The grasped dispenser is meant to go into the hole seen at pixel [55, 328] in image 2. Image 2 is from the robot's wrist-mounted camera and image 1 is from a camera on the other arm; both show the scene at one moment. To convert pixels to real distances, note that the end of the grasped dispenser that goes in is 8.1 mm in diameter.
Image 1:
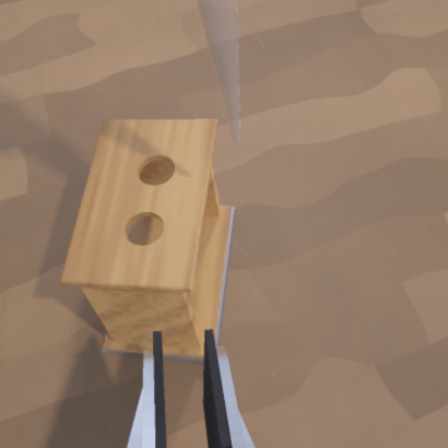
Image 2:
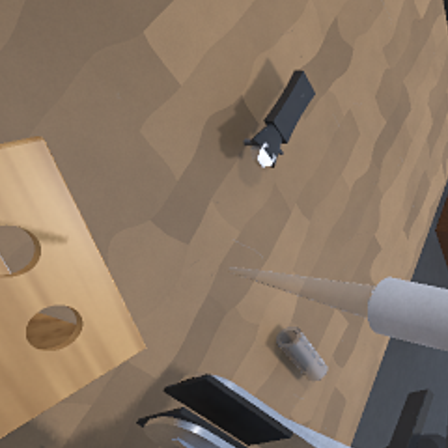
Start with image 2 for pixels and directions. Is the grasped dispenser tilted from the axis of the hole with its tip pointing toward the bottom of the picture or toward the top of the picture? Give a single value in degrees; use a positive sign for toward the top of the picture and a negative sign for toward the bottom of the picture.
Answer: -1
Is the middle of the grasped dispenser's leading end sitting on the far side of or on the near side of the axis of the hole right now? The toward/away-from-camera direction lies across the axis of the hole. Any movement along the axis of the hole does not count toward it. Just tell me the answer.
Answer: Far side
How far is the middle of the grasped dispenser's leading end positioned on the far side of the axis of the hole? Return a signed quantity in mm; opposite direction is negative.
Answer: 12.4
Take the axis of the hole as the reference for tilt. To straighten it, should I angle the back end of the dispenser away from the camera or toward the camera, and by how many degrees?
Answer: Away from the camera, 2 degrees
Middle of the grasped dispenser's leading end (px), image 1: (237, 142)
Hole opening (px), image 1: (144, 228)
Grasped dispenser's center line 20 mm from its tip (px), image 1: (227, 75)
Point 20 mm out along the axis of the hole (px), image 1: (127, 183)
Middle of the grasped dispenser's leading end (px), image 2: (231, 269)
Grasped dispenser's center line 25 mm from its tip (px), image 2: (312, 288)
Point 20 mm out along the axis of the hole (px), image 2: (120, 349)
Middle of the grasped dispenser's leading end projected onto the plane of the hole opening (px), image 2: (152, 249)
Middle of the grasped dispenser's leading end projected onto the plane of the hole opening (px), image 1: (245, 208)
